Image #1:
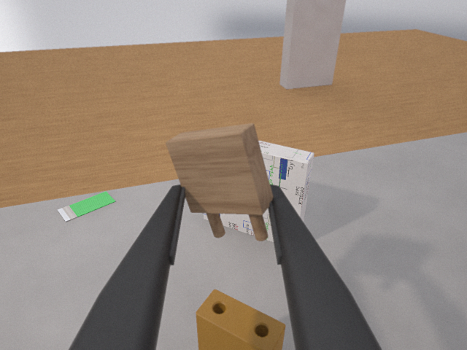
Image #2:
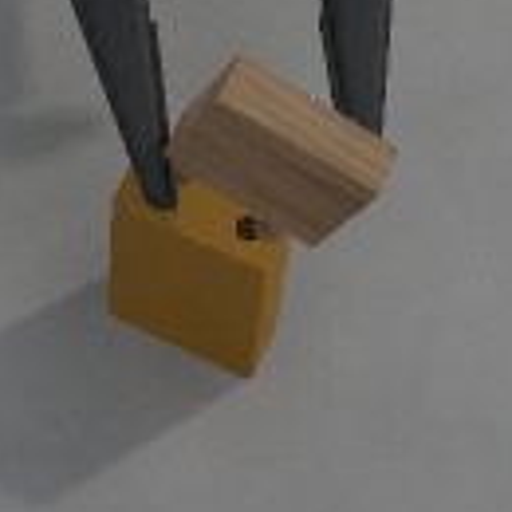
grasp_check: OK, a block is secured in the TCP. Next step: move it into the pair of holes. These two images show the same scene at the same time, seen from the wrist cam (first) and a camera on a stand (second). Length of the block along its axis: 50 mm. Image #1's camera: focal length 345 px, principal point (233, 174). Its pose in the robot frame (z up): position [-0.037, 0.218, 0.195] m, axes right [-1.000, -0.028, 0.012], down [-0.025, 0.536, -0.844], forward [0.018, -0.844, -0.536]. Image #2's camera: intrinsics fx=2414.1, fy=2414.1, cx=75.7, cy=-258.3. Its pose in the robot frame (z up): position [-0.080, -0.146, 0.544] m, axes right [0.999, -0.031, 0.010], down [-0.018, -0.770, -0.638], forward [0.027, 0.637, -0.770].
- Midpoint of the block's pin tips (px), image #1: (240, 236)
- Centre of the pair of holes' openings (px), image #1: (240, 318)
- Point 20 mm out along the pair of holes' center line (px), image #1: (241, 289)
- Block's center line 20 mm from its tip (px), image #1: (228, 197)
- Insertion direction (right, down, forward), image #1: [-0.01, 0.84, 0.54]
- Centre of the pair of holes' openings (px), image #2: (203, 207)
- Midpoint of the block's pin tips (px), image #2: (220, 204)
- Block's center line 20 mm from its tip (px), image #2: (254, 173)
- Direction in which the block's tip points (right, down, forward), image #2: [-0.30, 0.48, 0.83]
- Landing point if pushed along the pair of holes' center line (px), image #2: (212, 278)
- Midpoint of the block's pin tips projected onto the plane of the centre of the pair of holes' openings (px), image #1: (238, 286)

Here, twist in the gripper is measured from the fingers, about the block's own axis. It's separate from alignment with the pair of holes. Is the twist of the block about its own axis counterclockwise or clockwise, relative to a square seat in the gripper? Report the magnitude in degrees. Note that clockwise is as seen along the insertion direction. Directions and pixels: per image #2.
30.5° clockwise

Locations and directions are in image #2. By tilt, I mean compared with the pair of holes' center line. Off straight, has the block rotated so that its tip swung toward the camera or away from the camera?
Away from the camera

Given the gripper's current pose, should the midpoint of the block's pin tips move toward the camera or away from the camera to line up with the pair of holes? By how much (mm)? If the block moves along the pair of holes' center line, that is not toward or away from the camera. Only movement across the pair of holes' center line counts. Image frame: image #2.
17.5 mm away

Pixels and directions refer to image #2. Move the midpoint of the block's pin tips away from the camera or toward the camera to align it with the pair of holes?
Away

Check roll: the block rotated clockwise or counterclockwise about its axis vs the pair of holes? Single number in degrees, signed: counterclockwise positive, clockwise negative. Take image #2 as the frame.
2.6

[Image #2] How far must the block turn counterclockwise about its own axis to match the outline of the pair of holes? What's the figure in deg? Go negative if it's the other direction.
-2.6

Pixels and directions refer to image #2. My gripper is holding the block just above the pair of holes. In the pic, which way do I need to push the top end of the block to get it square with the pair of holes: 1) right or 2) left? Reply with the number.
2

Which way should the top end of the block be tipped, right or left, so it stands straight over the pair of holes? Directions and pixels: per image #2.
It should be tipped left.

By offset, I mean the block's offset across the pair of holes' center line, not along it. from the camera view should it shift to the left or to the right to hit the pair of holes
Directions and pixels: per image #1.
to the right

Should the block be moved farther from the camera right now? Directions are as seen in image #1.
No

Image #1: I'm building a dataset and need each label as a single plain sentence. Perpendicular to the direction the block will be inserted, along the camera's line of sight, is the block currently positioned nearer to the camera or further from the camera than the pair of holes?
It is positioned further from the camera.
